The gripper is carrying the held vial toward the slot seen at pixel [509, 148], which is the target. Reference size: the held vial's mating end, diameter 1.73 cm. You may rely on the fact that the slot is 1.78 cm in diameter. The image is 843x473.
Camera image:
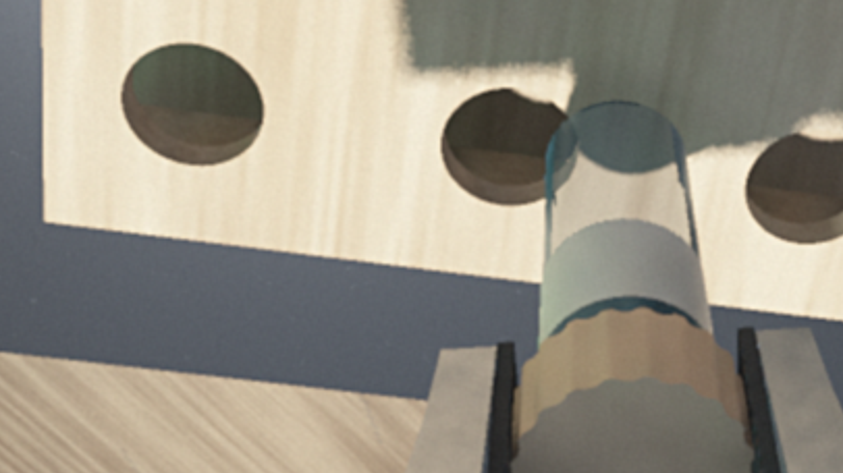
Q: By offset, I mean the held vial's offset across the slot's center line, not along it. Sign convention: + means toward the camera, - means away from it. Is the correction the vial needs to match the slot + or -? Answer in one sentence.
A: The correction is -.

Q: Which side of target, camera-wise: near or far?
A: Near.

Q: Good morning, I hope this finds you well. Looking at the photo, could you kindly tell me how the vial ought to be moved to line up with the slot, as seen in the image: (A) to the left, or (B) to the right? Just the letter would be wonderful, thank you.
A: A
